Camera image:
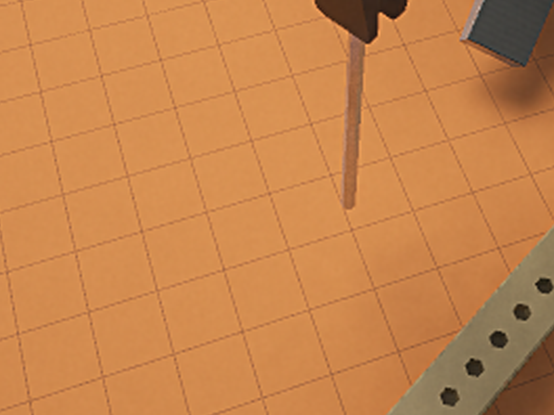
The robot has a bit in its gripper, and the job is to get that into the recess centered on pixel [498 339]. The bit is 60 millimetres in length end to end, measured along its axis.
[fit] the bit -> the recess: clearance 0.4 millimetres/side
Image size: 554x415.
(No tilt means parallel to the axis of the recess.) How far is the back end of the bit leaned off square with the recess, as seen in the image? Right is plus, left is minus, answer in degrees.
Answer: -3.3°
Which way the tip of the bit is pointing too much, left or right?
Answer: It points too much to the right.
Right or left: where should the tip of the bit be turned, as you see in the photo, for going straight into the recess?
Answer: left
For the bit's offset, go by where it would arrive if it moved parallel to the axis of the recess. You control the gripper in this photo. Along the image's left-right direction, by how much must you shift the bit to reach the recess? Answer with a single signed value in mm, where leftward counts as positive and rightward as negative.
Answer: -37 mm
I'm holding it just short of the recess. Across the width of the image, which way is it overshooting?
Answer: To the left.
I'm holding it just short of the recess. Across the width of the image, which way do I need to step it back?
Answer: To the right.
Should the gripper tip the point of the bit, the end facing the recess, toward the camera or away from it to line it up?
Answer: Away from it
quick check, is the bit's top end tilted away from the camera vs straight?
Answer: yes
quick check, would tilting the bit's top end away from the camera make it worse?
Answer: yes
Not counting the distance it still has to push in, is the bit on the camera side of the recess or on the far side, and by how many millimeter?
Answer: On the far side, 20 mm.
